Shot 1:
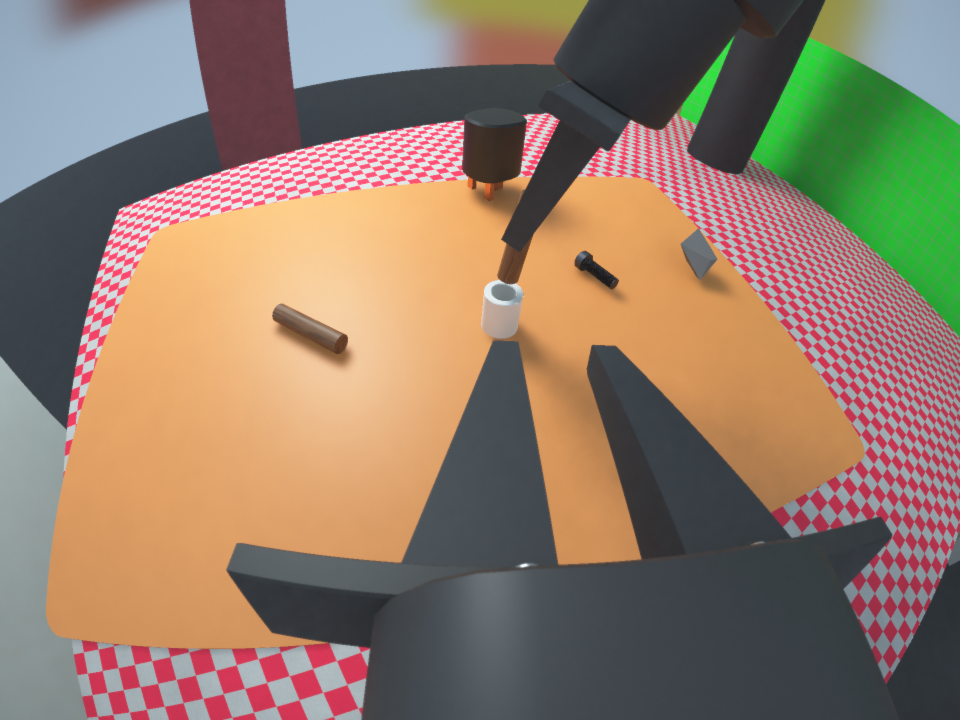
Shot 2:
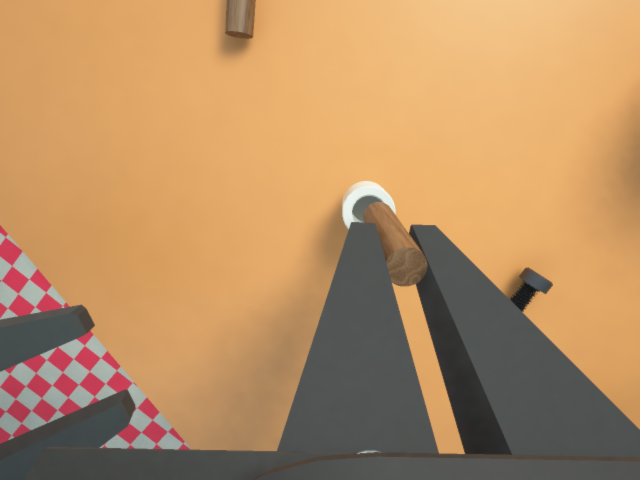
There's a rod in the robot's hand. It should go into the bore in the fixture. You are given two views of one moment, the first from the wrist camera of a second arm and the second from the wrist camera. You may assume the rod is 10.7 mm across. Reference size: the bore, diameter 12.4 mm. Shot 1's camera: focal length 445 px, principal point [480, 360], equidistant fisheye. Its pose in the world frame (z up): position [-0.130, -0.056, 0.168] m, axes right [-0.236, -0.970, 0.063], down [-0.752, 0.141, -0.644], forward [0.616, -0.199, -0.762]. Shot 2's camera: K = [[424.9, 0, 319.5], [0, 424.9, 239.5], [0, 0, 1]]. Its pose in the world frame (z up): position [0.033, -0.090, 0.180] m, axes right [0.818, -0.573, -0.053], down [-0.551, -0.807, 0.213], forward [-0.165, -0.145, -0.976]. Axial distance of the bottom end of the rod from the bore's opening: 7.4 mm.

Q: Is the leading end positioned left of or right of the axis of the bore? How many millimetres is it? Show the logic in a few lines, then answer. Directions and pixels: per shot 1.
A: Leading end at [507, 277], bore at [503, 291]
Gap along the axis ≈ 7.4 mm
Pushed straight in, it lands at [506, 288]
Its miss has a component of 1.9 px right
Scale that way ≈ 2.01 px/mm
Offset = 1.9 / 2.01 = 0.9 mm
Final answer: 0.9 mm right

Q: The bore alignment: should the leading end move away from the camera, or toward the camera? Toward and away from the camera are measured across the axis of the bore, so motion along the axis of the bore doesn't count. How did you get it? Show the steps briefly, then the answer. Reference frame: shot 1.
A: Leading end at [507, 277], bore at [503, 291]
Gap along the axis ≈ 7.4 mm
Pushed straight in, it lands at [506, 288]
Its miss has a component of 3.5 px away from the camera
Scale that way ≈ 1.3 px/mm
Offset = 3.5 / 1.3 = 2.7 mm
Final answer: toward

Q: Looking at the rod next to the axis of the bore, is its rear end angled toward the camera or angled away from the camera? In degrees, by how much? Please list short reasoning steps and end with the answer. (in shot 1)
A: If it were straight, the rod would be seen about 51° from end-on
It's seen about 54° from end-on
Its rear end leans 54 - 51 = 3° away from the camera, so its leading end points toward the camera
Final answer: 3 deg away
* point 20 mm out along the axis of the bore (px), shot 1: [508, 259]
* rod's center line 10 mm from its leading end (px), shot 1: [512, 261]
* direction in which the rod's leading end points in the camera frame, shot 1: [-0.20, 0.65, 0.73]
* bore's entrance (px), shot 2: [368, 212]
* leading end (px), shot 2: [378, 216]
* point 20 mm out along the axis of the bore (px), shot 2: [372, 221]
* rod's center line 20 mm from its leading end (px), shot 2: [387, 234]
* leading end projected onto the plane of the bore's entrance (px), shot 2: [376, 213]

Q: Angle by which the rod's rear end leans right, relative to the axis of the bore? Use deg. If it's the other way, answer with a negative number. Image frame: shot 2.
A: +4
